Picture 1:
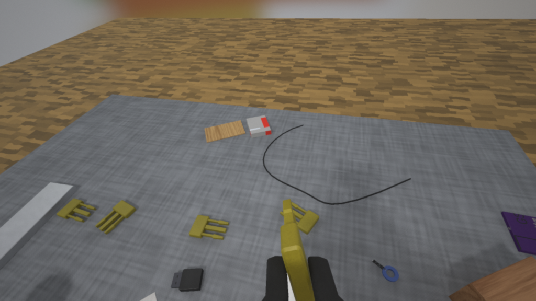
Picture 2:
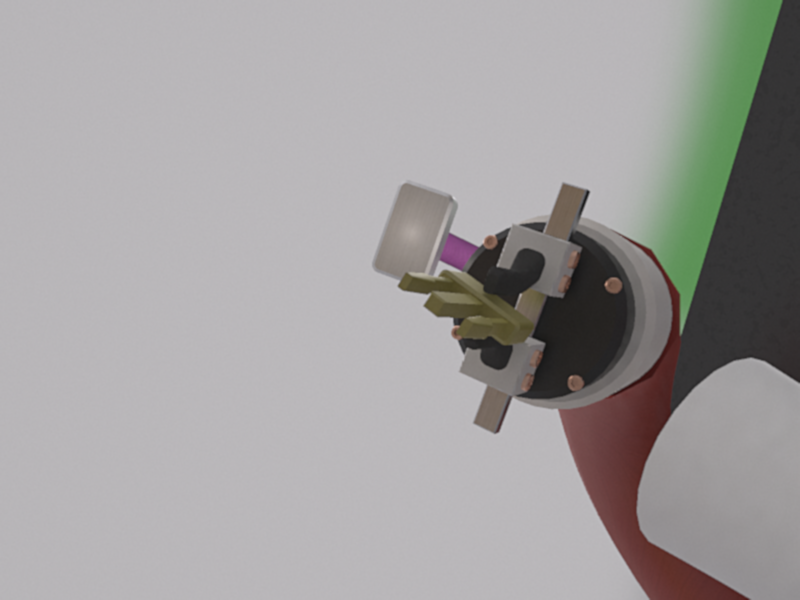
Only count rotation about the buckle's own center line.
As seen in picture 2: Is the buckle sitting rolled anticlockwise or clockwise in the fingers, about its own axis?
Clockwise
